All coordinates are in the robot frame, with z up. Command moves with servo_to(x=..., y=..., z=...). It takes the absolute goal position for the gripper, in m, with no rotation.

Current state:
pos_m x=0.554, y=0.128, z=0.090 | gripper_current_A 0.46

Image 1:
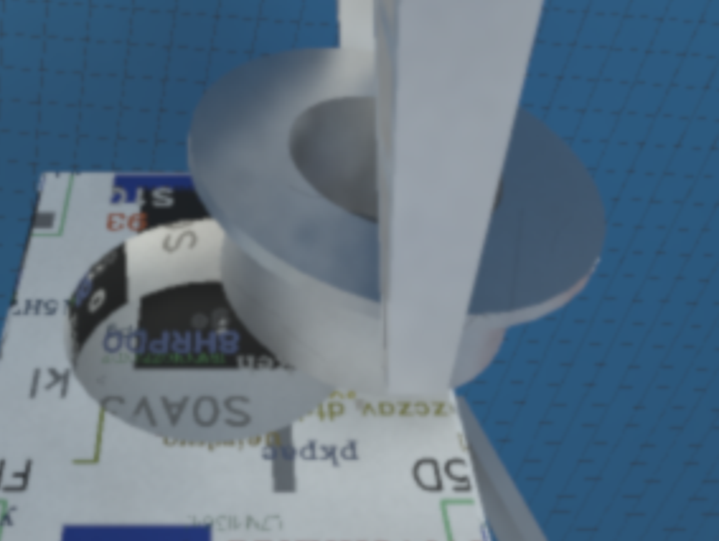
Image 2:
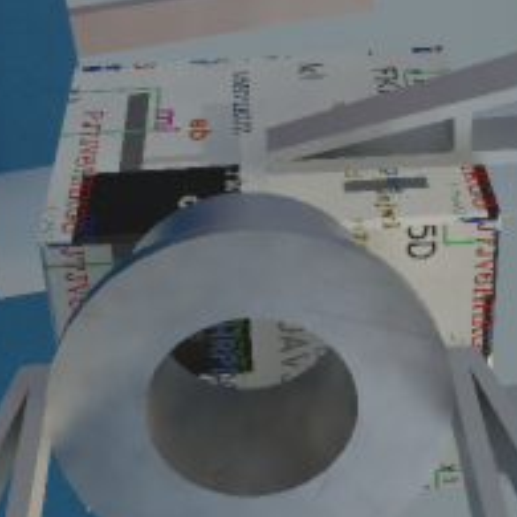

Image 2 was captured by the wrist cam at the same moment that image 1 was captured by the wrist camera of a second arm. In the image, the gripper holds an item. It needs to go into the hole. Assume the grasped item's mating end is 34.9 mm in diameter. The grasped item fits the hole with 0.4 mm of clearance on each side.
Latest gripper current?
0.46 A
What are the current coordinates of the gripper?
x=0.554, y=0.128, z=0.090
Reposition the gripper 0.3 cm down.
servo_to(x=0.554, y=0.128, z=0.087)
